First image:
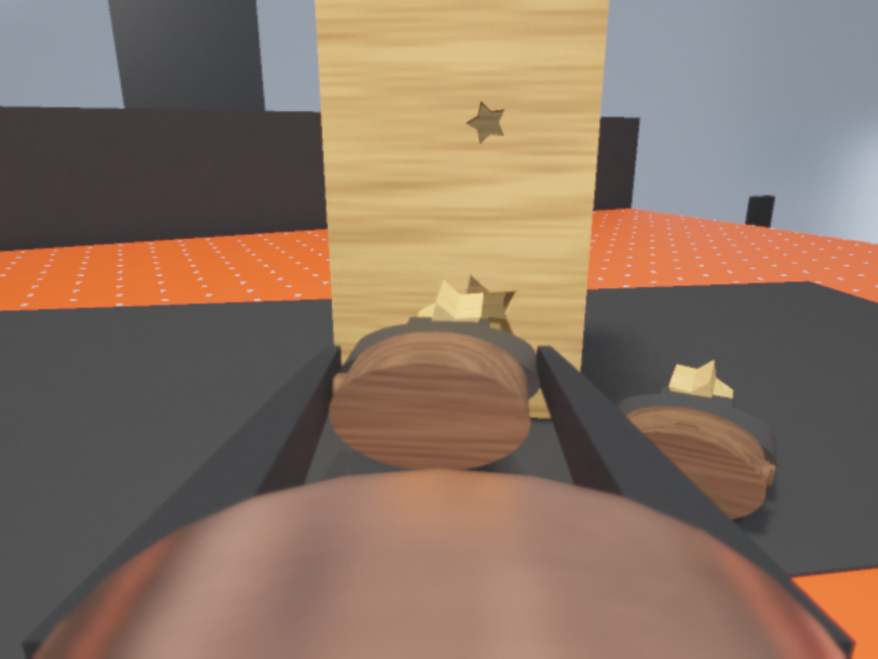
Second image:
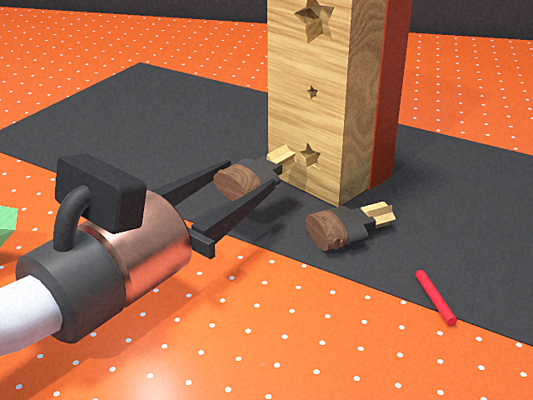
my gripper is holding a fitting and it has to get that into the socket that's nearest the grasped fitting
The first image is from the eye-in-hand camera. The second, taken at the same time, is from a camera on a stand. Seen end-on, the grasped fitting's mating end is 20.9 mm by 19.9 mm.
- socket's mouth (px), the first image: (482, 313)
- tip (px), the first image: (454, 311)
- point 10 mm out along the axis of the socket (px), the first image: (482, 322)
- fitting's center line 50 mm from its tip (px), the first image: (438, 376)
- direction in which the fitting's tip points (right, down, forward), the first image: [0.10, -0.34, 0.94]
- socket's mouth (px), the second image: (310, 157)
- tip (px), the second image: (289, 155)
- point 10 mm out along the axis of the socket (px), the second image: (303, 161)
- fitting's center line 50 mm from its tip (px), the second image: (248, 177)
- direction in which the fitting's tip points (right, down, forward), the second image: [0.71, -0.42, 0.57]
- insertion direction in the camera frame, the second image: [0.70, -0.40, 0.60]
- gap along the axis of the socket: 19.6 mm
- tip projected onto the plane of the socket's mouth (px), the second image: (303, 147)
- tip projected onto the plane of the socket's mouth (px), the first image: (458, 295)

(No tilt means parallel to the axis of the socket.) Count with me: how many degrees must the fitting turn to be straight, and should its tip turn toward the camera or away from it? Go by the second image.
2.0 degrees, away from the camera.

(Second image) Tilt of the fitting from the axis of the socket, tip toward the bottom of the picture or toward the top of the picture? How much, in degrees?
up, 0.9°

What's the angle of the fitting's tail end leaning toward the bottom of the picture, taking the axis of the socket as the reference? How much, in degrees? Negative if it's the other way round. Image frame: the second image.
+0.9

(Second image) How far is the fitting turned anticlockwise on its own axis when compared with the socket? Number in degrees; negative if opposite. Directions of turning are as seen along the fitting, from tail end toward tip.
0.0

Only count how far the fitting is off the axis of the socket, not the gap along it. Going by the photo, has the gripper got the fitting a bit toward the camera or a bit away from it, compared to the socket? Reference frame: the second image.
A bit away from the camera, 2.4 mm.

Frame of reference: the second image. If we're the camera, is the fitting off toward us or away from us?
away from us
